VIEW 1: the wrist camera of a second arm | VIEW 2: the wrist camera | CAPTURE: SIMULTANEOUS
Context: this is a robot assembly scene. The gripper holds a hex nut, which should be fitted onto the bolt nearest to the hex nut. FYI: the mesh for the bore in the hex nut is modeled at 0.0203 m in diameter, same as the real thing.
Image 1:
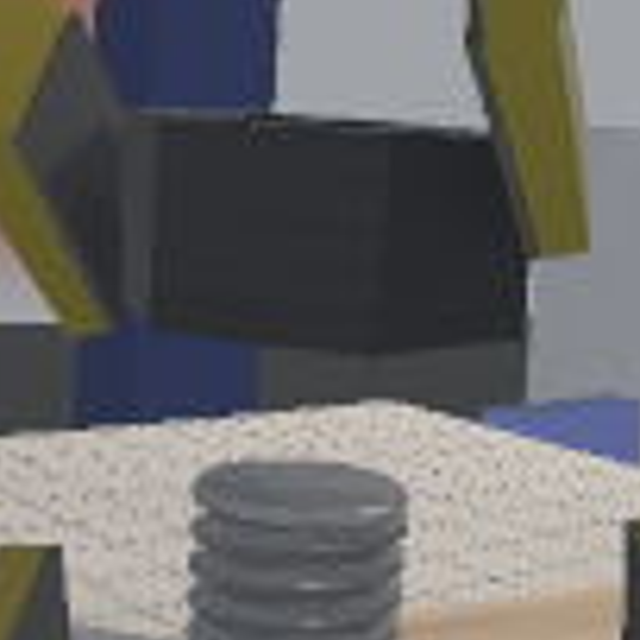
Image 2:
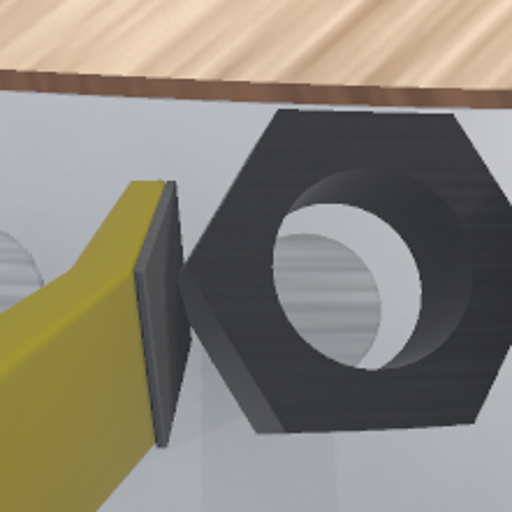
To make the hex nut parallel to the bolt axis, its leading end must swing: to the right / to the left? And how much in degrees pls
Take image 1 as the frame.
right, 0.3°

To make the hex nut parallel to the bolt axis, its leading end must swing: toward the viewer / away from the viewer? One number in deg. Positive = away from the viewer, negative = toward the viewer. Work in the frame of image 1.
-0.4

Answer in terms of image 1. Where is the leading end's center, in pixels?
[312, 318]

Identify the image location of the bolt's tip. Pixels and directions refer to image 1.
[301, 482]

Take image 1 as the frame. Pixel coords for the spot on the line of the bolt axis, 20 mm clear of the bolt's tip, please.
[316, 256]

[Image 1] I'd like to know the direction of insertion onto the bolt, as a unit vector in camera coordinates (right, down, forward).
[-0.06, 1.00, 0.07]

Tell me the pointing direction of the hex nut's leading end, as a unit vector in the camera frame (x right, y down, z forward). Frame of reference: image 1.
[-0.07, 1.00, 0.07]

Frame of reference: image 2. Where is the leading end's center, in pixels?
[334, 290]

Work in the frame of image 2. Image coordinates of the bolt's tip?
[307, 307]

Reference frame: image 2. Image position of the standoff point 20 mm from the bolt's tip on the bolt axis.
[345, 283]

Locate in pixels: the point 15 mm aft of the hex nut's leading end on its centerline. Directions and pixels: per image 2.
[369, 270]

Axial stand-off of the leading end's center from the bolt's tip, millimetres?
15 mm

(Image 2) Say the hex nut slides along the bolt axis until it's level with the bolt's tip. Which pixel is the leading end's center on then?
[308, 307]

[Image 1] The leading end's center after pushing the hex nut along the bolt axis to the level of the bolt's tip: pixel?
[302, 483]
